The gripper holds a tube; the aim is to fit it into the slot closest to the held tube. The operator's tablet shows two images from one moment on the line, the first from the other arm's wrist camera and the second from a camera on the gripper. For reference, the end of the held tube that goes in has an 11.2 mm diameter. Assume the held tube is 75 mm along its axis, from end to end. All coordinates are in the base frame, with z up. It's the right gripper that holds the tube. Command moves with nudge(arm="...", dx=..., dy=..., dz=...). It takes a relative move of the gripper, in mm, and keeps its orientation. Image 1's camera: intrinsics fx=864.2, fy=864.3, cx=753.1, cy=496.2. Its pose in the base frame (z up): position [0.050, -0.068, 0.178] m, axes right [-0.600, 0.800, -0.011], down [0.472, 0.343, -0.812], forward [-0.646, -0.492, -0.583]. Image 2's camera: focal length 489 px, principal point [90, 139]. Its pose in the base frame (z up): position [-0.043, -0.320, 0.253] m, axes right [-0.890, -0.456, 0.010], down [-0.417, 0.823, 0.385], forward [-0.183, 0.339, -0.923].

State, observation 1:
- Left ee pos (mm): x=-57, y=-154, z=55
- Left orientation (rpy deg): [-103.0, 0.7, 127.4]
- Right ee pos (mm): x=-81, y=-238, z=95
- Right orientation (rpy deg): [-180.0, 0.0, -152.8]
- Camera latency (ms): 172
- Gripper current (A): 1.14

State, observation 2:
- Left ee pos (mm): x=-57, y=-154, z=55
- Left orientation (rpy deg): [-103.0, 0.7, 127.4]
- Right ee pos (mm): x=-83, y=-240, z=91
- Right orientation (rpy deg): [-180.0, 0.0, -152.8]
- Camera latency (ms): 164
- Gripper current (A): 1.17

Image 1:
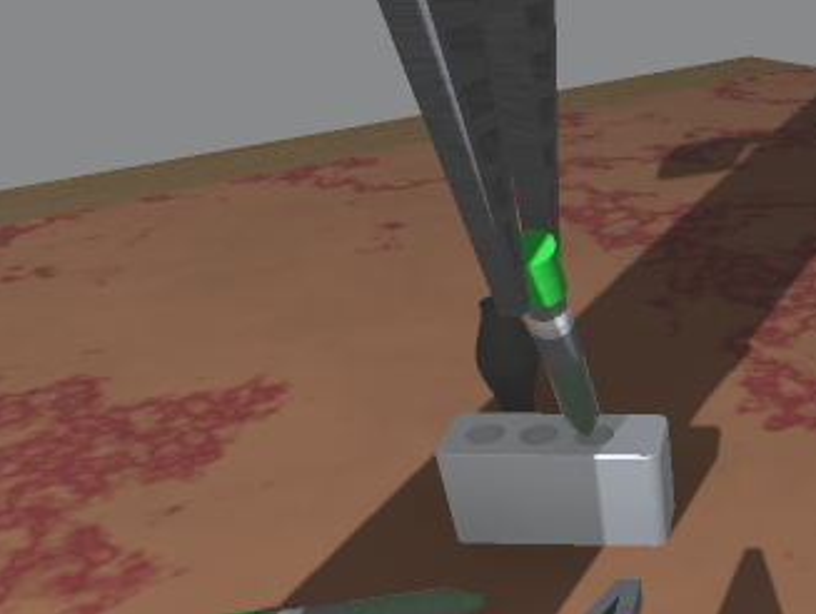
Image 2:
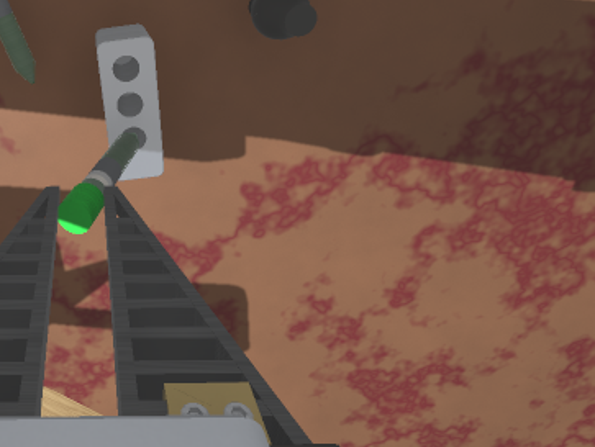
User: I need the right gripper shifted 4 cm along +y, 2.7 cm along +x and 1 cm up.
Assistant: nudge(arm="right", dx=27, dy=40, dz=10)
